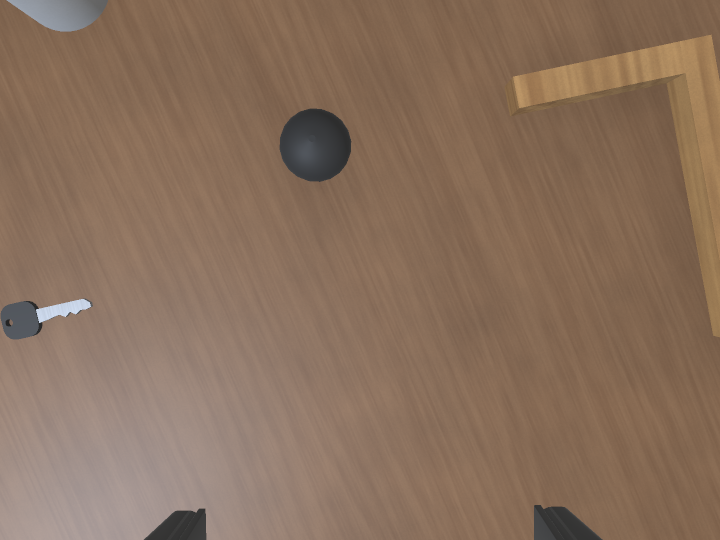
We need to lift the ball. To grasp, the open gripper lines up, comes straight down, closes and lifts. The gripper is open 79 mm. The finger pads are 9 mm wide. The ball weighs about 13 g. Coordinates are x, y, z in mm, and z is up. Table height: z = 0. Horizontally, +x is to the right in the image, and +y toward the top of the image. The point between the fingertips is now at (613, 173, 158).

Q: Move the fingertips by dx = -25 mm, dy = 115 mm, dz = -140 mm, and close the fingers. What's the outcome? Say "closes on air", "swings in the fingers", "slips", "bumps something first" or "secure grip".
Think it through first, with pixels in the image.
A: Open fingertips: (236, 150) and (397, 147)
Their height above the table: 18 mm
Way in: clear.
The fingers overlap it by 17 mm from their tips.
Width at the pads: 34 mm
Once gripped, the pads press on it about 10° from head-on.
Weight: about 13 g
Center of mass: (315, 145), 2 mm horizontally from the middle of where it's gripped
The pads can hold that.
Answer: secure grip

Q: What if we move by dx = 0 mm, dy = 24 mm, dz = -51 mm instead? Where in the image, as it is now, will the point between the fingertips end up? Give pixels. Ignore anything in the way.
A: (368, 376)

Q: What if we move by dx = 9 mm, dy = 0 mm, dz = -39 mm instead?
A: (397, 461)

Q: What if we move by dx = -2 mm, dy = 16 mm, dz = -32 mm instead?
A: (361, 416)
